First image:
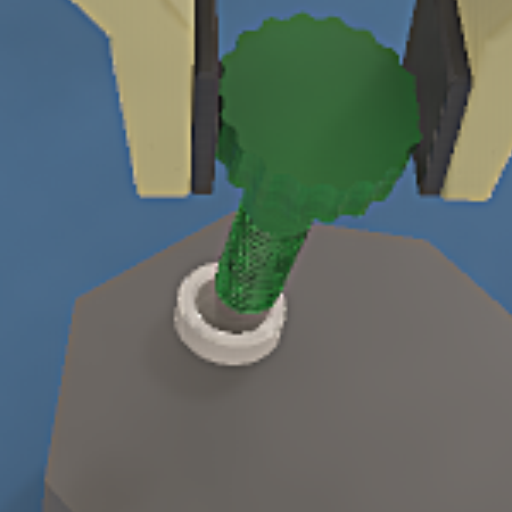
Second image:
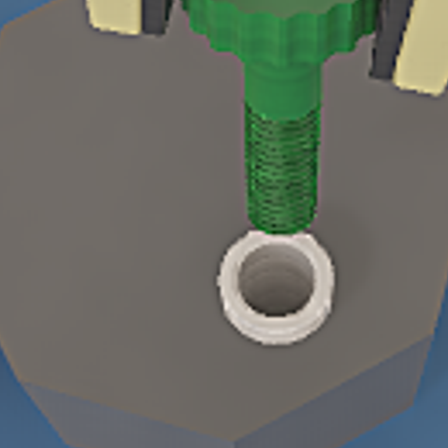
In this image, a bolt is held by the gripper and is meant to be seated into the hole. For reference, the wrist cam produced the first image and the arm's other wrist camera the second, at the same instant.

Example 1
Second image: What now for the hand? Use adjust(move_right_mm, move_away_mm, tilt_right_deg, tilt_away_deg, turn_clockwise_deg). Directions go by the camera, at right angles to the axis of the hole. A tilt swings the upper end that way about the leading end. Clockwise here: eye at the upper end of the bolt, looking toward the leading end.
adjust(-1.0, -4.7, -3, -14, 0)

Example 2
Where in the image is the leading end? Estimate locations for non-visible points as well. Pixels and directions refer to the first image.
(246, 285)

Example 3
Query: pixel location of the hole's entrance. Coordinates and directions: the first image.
(232, 301)

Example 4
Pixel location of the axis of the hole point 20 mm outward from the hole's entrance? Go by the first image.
(259, 187)

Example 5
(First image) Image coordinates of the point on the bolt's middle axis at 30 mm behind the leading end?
(301, 148)

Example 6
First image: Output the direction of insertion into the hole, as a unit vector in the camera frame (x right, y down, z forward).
[-0.09, 0.59, 0.80]

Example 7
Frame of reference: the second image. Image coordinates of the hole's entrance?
(276, 278)

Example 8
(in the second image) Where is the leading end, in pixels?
(281, 210)

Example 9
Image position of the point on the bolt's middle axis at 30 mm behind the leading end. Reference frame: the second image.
(283, 15)

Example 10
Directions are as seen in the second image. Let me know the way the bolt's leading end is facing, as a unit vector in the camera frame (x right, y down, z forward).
[0.10, 0.59, 0.80]

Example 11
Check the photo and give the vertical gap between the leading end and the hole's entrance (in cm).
0.88 cm

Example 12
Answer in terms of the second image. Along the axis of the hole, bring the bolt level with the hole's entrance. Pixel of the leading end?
(282, 240)

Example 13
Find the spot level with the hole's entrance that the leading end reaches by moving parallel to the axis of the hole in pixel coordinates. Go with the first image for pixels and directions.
(235, 332)

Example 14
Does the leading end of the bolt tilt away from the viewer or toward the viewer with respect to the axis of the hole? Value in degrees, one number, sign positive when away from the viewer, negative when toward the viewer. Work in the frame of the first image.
+14

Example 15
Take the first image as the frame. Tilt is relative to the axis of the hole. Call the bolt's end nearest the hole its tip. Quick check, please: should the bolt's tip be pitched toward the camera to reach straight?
Yes

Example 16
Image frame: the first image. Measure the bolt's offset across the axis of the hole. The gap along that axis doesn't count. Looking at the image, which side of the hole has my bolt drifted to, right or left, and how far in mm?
Right, 1.2 mm

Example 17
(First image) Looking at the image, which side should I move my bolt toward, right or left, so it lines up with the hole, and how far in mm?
Left, 1.2 mm

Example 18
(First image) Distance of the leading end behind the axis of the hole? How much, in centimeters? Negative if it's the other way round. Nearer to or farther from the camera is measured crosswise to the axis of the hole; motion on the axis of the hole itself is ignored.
-0.47
